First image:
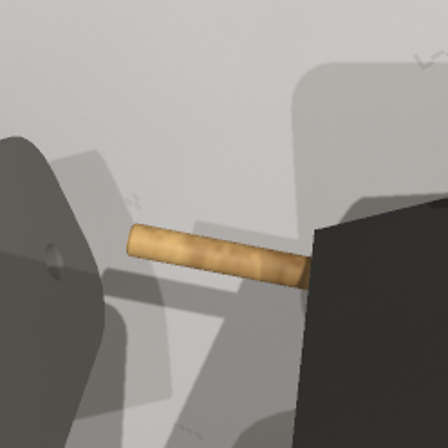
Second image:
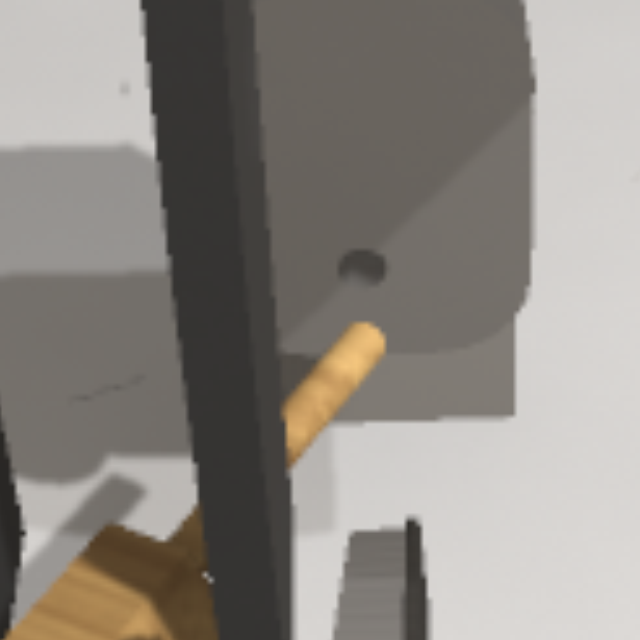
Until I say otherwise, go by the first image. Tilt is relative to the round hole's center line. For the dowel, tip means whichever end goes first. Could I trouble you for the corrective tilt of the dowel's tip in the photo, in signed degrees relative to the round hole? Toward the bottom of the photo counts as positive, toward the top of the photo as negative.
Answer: +25°
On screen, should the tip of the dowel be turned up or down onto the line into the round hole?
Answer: down
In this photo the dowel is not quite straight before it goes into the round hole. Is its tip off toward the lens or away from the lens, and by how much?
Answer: Toward the lens, 13°
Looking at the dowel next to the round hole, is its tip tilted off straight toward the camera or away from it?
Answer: Its tip is tilted off toward the camera.
